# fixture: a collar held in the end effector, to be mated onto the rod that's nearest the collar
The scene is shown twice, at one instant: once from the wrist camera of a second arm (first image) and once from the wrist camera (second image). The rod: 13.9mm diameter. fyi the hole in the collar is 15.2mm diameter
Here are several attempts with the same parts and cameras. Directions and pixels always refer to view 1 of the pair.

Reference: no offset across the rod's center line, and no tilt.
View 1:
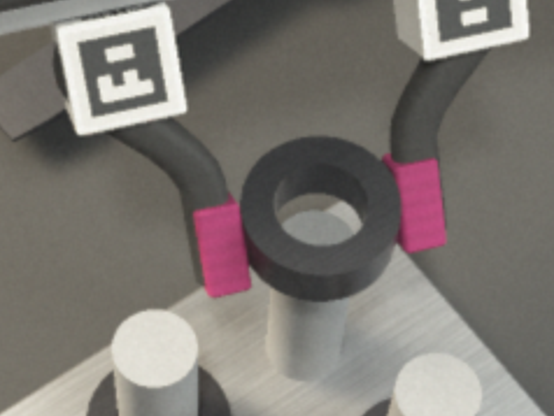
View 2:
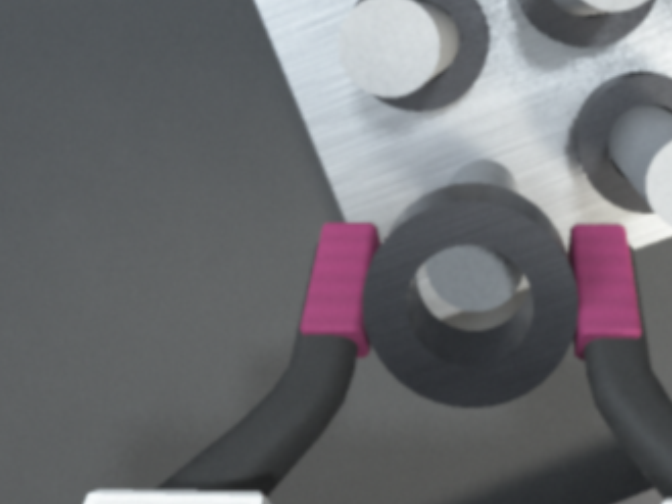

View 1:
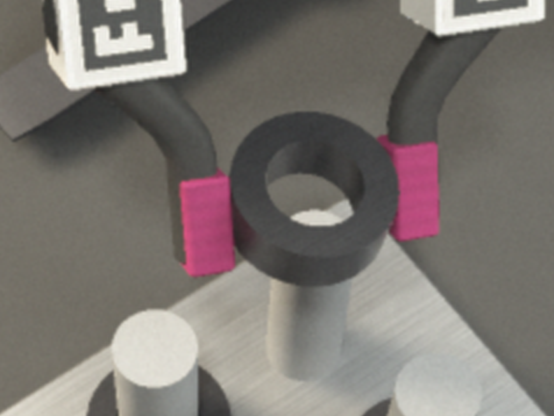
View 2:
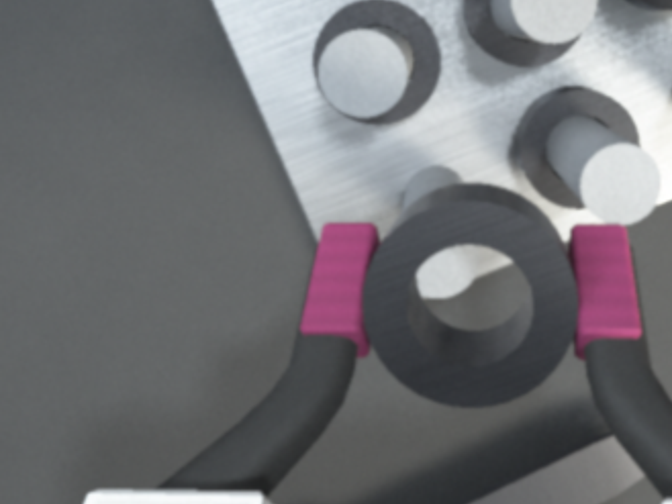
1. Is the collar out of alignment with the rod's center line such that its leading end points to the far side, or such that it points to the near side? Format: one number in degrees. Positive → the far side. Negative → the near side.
-2.0
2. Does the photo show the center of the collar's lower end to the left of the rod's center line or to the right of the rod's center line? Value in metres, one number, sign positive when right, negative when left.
-0.0023
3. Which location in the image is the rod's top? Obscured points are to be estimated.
[315, 246]

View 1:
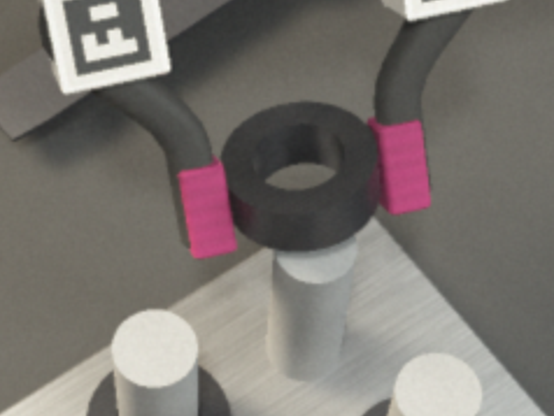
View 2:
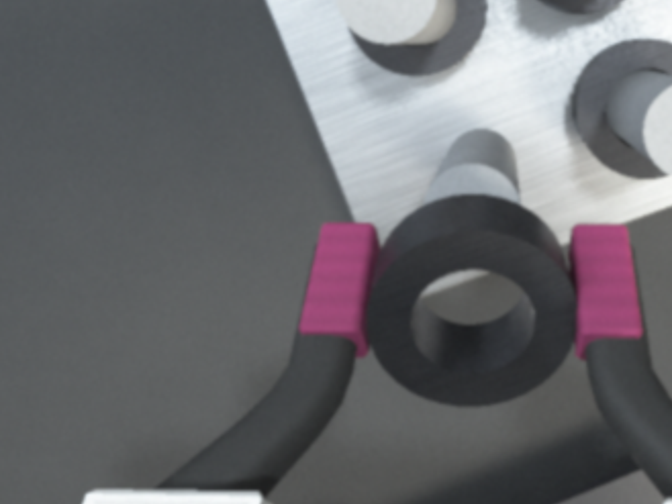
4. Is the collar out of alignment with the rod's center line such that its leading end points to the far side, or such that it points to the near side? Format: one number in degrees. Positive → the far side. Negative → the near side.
-12.4
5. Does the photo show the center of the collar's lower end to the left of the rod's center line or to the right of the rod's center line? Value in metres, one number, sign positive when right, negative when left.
-0.0030
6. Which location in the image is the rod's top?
[315, 246]

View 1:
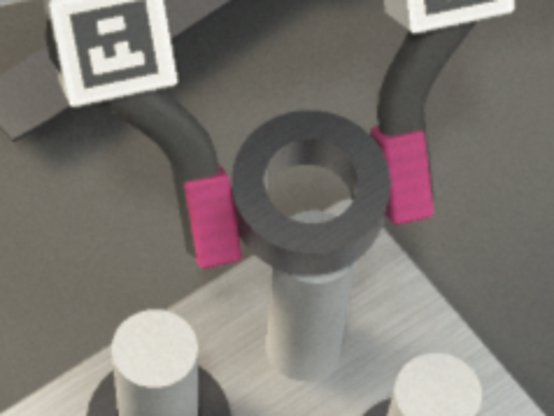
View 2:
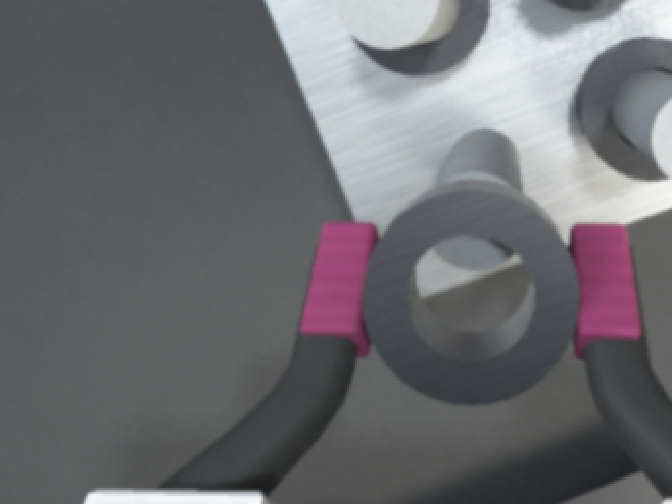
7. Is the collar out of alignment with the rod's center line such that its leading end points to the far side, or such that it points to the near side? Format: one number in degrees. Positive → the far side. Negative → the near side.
+5.2
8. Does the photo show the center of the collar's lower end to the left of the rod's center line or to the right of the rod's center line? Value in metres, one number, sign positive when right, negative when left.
-0.0022
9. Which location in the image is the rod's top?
[315, 246]
